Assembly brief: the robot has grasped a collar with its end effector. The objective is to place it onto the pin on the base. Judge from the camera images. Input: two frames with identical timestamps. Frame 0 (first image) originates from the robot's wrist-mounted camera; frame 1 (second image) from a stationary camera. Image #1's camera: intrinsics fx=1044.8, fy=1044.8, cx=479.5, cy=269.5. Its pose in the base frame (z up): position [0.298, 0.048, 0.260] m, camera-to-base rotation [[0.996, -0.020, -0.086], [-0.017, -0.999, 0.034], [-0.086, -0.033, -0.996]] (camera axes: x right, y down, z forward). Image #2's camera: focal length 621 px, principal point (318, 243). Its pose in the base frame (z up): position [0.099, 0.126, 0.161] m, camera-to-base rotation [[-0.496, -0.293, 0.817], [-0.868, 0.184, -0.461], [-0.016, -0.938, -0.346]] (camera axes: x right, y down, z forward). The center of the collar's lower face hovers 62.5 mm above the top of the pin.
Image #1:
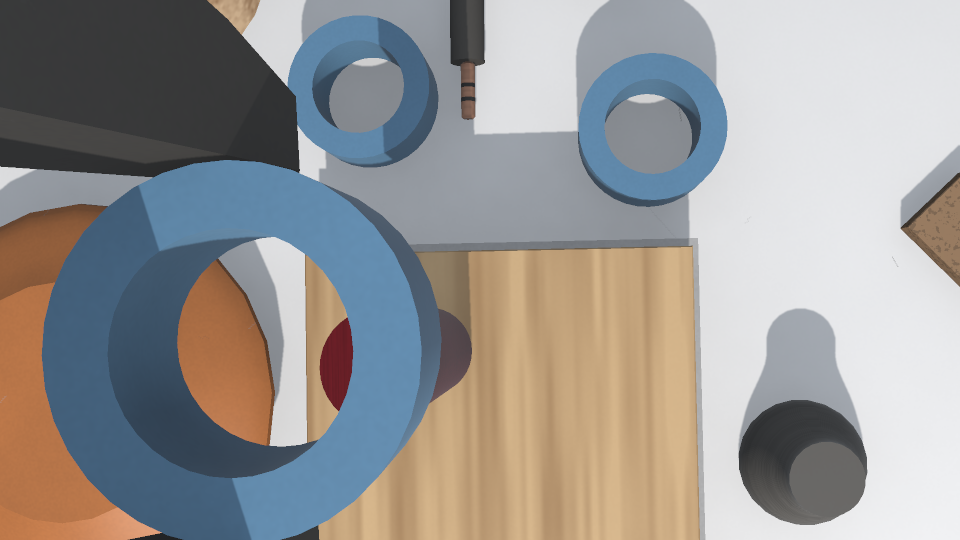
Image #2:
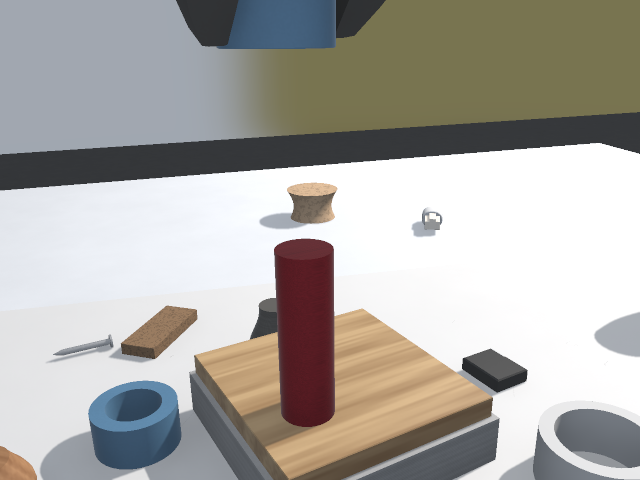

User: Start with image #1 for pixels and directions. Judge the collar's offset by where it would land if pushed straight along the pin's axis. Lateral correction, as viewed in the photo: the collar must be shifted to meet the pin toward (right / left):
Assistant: Left

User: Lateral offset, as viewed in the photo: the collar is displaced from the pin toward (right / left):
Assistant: Right
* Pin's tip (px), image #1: (377, 367)
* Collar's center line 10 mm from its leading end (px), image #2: (275, 10)
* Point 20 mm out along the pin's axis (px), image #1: (352, 375)
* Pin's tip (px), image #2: (303, 248)
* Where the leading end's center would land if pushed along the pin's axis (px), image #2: (284, 251)
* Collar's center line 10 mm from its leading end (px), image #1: (253, 347)

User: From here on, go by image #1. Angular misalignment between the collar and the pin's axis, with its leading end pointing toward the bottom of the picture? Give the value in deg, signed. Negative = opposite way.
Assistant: -1.3
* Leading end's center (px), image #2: (276, 48)

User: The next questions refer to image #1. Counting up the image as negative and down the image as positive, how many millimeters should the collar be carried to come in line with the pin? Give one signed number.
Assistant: +6.5 mm
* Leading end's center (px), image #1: (280, 341)
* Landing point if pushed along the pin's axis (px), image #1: (385, 328)
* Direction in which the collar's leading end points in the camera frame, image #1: [0.06, 0.01, 1.00]
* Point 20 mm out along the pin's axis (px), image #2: (302, 189)
